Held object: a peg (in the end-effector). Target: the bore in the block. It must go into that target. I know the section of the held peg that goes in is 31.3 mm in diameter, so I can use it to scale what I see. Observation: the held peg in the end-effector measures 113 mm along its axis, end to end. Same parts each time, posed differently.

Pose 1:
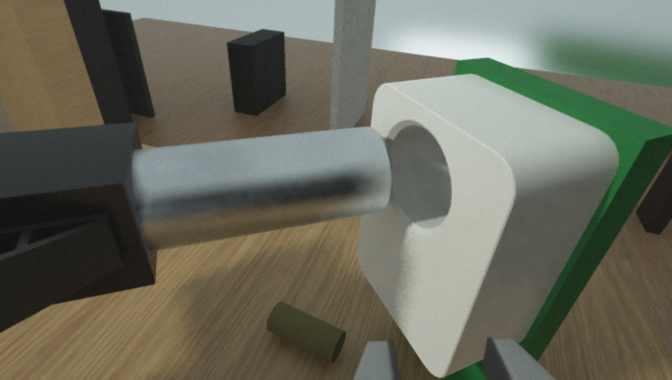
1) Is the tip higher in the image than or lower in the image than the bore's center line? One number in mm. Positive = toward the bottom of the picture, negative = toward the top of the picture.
-6
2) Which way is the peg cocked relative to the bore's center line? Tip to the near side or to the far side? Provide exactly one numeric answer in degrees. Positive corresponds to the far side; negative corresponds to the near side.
-4
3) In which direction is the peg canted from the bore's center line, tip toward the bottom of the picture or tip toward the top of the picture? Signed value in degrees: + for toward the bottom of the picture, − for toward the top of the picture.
4
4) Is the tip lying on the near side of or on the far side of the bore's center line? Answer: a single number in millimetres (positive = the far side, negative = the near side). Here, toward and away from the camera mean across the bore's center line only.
11
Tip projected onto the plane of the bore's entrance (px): (392, 165)
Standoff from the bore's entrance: 7 mm

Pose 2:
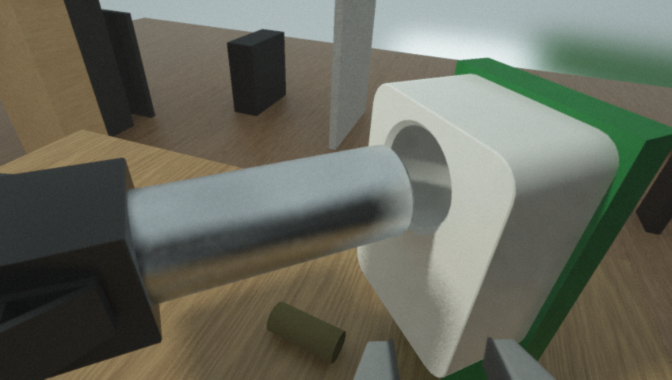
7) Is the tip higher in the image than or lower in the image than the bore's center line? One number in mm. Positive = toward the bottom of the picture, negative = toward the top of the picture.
2
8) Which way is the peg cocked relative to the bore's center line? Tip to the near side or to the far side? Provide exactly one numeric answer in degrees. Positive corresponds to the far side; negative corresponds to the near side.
0
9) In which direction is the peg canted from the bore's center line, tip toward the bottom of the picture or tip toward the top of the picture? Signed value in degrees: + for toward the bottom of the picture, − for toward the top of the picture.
0
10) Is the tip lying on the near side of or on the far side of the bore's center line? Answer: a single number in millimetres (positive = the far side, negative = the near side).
1
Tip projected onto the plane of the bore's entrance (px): (411, 184)
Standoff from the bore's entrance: 8 mm
